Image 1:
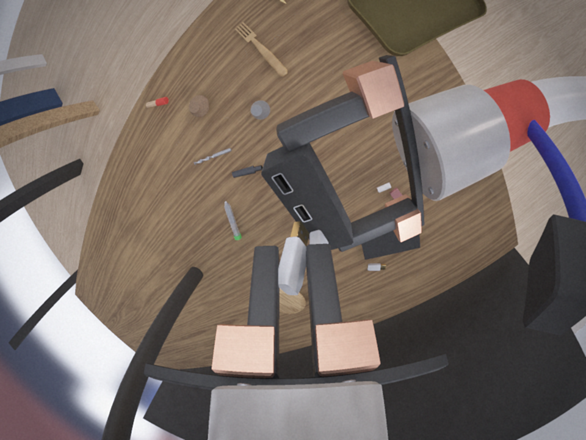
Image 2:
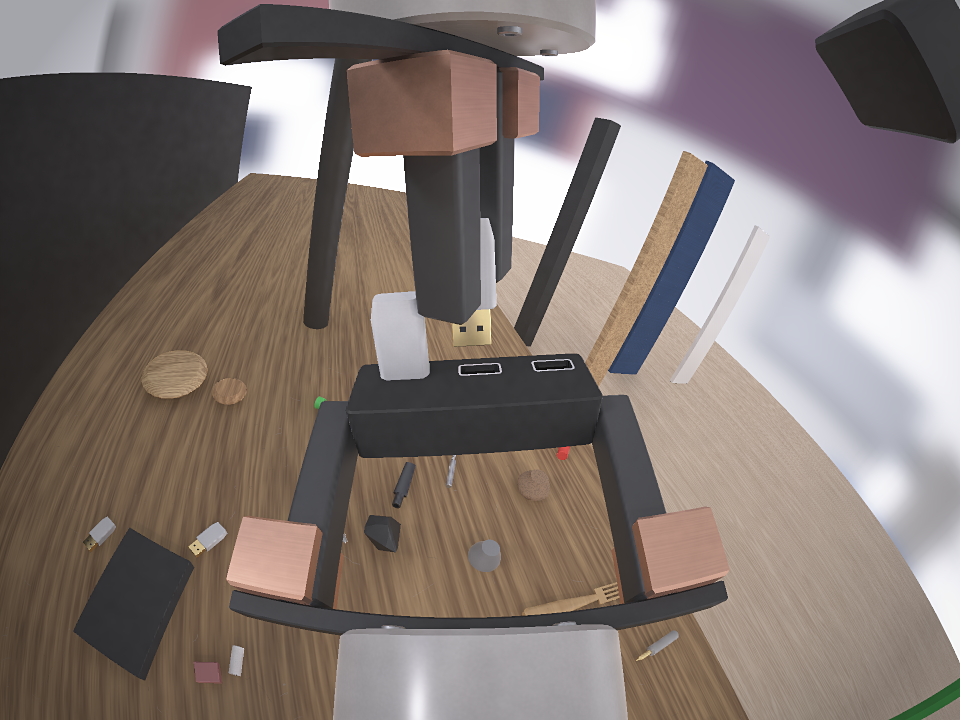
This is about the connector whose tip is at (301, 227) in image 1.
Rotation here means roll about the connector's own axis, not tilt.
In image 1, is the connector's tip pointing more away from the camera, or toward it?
Away
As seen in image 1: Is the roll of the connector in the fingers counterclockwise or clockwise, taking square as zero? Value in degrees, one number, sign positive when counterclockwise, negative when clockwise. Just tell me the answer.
+27
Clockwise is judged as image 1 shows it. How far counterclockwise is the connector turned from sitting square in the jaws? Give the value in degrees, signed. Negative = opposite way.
+27
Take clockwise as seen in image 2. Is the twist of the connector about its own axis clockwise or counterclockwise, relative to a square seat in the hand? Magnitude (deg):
Counterclockwise, 27°
